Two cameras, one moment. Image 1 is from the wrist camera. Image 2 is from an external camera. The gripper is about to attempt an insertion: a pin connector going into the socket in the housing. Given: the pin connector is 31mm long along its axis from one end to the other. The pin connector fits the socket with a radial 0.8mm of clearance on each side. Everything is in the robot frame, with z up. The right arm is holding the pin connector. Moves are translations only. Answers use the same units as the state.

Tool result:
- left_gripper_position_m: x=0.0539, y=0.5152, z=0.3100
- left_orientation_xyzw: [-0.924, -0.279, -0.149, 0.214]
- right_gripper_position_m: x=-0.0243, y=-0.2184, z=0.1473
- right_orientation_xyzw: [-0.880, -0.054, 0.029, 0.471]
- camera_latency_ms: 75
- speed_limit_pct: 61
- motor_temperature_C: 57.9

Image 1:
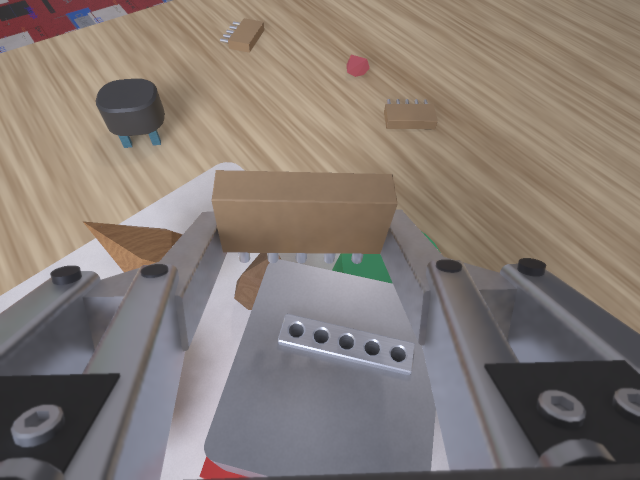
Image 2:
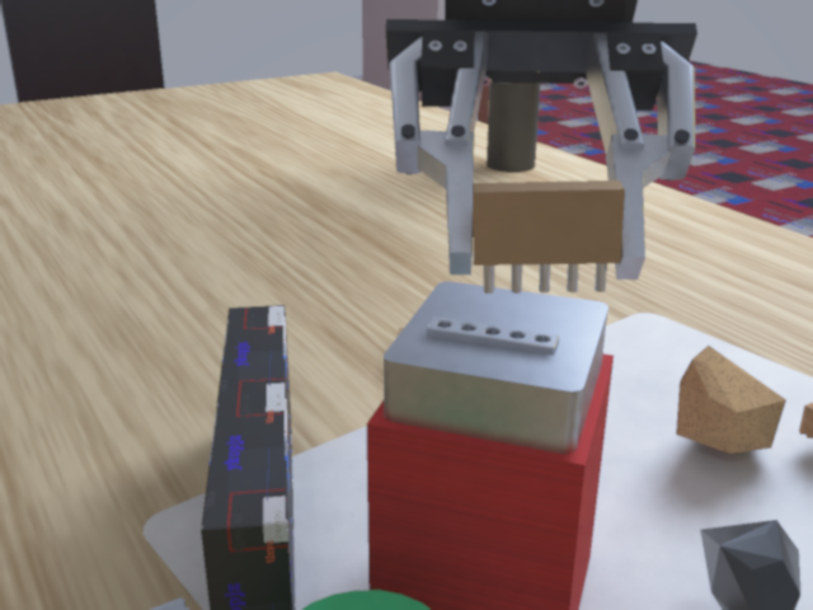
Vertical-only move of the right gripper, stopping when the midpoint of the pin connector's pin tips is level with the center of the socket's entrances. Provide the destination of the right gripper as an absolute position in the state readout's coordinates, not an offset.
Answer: x=-0.0243, y=-0.2184, z=0.1256
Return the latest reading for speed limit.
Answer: 61%
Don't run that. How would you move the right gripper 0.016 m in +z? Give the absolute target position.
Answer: x=-0.0243, y=-0.2184, z=0.1633
